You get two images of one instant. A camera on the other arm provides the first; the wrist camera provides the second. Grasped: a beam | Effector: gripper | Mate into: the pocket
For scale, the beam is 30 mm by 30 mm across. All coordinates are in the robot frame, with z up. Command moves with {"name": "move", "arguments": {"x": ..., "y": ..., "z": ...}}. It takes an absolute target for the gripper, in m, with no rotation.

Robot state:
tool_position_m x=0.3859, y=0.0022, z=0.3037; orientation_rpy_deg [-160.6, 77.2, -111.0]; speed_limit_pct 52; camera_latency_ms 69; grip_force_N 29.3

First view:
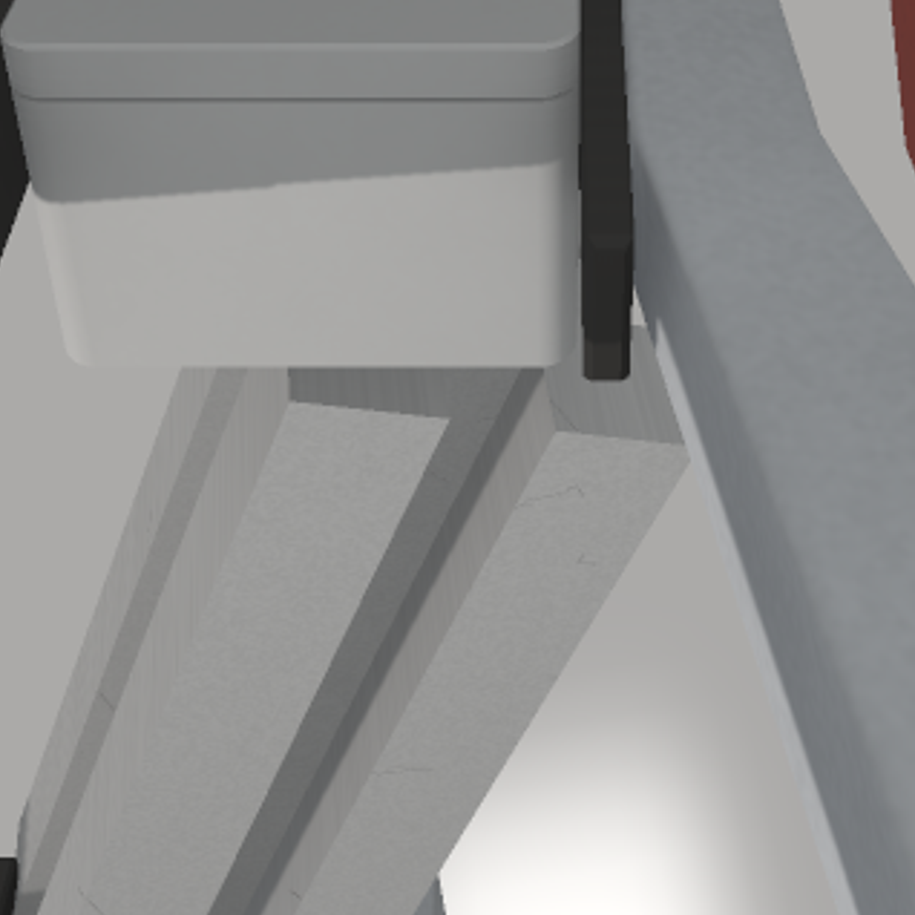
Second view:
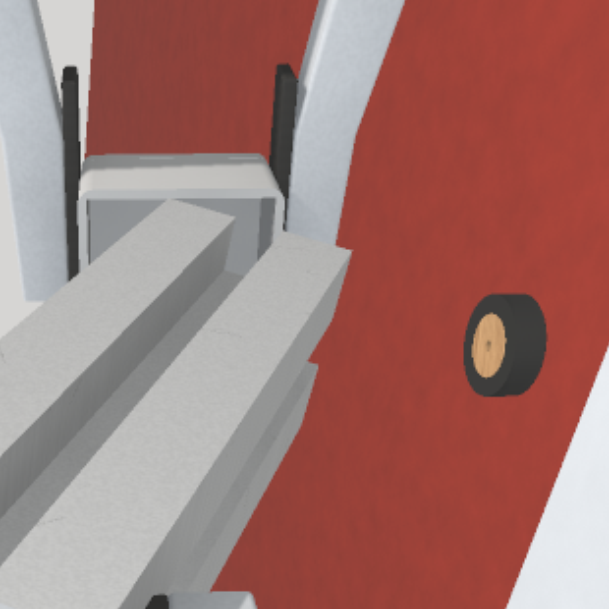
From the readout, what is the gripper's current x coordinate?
0.3859

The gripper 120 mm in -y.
{"name": "move", "arguments": {"x": 0.3859, "y": -0.1178, "z": 0.3037}}

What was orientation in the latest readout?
[-160.6, 77.2, -111.0]
